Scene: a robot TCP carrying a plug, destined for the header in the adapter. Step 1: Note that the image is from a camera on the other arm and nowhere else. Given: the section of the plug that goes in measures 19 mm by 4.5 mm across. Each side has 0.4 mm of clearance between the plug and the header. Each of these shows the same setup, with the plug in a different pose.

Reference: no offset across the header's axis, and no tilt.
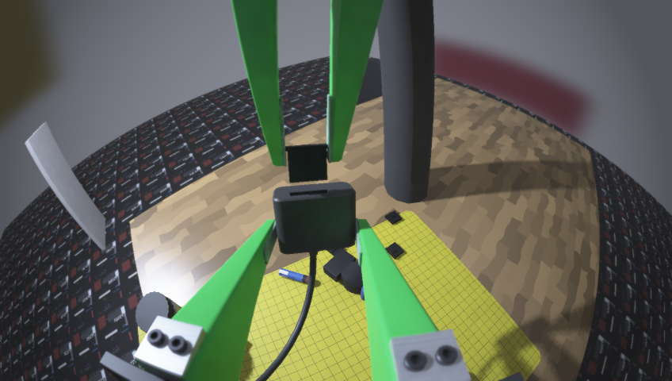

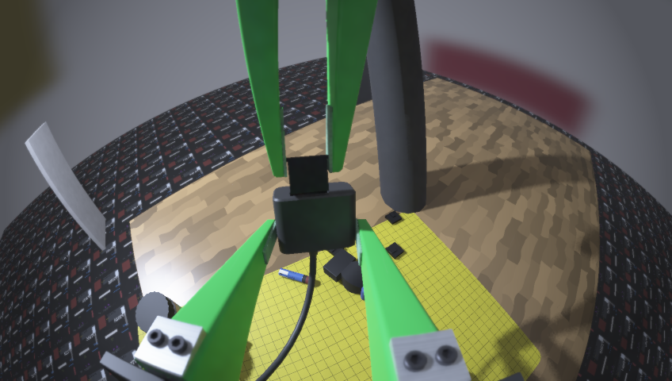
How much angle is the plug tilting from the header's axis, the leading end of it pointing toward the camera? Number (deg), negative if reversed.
9.6
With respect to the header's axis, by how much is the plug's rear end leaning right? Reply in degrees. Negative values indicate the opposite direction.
-1.1
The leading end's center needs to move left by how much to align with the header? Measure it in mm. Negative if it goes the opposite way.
0.3
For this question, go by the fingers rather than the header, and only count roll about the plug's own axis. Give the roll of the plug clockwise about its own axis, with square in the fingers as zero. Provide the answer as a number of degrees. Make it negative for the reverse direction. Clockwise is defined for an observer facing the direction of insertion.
0.0
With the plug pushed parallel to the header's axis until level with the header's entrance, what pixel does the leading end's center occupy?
[309, 195]
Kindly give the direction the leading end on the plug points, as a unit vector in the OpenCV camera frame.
[0.06, 0.98, 0.17]

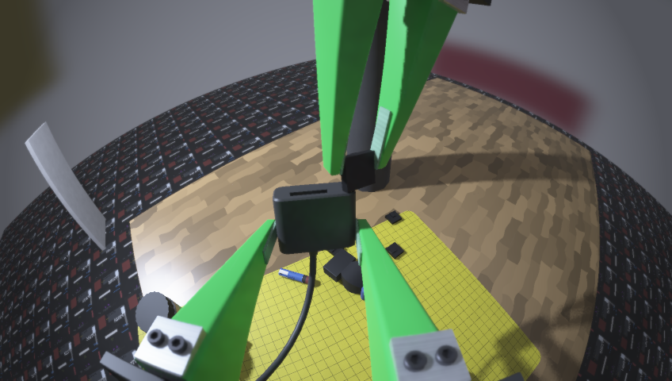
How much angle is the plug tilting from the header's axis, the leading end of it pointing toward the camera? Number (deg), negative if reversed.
-0.6
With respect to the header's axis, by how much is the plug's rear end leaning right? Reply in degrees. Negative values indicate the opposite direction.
-4.6
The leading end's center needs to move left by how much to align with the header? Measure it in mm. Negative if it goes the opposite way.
26.2
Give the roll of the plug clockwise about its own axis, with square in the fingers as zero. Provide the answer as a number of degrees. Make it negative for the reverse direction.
-6.3
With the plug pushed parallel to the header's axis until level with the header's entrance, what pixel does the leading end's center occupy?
[359, 189]
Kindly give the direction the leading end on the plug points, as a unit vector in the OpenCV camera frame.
[0.10, 0.93, 0.34]

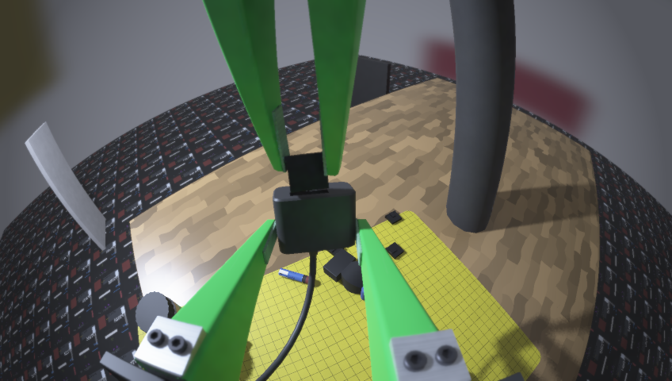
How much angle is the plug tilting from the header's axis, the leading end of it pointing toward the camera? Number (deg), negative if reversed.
7.2
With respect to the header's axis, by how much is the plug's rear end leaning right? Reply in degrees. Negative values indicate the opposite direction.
-3.2
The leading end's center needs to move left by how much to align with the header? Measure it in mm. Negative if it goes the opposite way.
0.4
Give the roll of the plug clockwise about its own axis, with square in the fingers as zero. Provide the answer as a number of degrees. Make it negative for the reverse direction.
-22.3
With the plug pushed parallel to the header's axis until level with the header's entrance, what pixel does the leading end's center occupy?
[309, 195]
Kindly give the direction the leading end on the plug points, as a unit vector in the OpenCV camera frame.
[0.09, 0.97, 0.22]

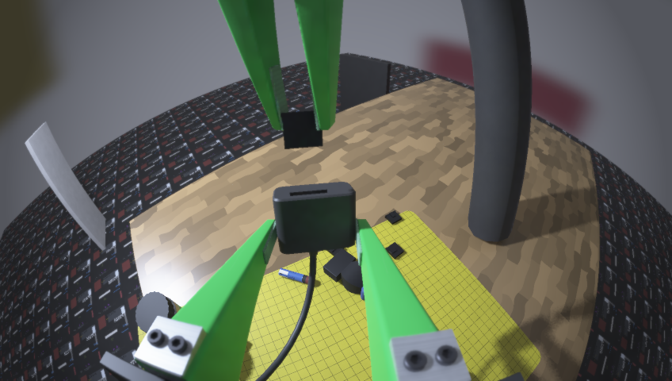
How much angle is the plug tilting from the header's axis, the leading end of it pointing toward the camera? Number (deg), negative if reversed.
1.7
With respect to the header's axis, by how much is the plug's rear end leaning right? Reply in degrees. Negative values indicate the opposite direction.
-0.7
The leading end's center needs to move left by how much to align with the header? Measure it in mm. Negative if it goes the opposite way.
-1.5
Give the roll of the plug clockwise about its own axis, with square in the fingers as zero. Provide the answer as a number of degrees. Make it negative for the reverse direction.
-31.6
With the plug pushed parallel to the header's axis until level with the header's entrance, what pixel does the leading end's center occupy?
[306, 190]
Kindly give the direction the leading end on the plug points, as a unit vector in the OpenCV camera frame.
[0.04, 0.95, 0.31]

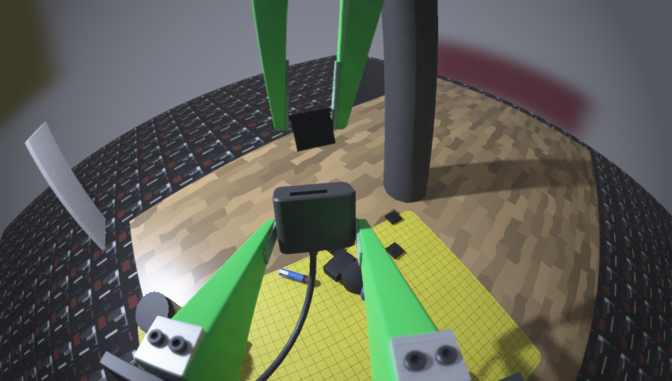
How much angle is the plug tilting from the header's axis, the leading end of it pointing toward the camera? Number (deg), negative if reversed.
-1.1
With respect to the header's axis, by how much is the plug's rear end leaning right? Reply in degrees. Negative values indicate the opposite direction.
-8.8
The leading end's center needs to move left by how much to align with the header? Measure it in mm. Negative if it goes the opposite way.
4.7
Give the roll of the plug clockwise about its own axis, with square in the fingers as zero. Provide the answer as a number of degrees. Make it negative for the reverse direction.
0.0
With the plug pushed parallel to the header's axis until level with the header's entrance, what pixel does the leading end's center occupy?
[318, 191]
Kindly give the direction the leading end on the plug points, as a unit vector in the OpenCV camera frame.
[0.17, 0.92, 0.36]

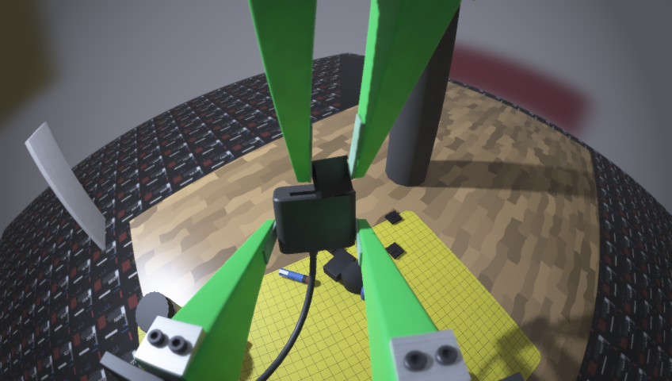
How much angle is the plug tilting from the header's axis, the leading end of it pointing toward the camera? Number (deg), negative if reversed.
16.1
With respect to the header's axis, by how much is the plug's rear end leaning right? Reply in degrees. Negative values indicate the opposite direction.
-9.9
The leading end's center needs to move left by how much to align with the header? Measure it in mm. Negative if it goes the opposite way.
13.2
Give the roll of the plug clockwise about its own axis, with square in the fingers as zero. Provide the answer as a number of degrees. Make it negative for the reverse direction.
-26.0
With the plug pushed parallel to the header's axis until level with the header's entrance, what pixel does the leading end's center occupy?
[335, 197]
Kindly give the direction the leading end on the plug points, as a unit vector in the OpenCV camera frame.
[0.21, 0.98, 0.07]

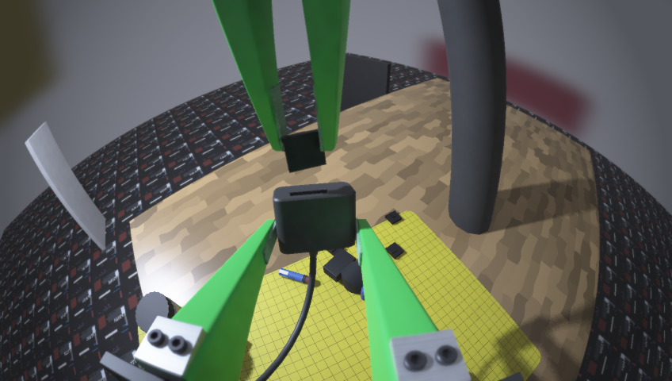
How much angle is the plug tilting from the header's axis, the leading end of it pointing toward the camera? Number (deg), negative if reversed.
-6.4
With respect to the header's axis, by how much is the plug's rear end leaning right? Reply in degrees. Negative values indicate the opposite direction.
-6.6
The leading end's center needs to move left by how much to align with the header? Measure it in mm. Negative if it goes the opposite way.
-0.1
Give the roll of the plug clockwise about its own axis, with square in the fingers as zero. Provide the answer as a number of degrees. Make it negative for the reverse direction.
-28.7
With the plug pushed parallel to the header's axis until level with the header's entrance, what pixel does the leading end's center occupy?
[308, 191]
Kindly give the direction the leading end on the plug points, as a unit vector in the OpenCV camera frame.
[0.12, 0.89, 0.45]
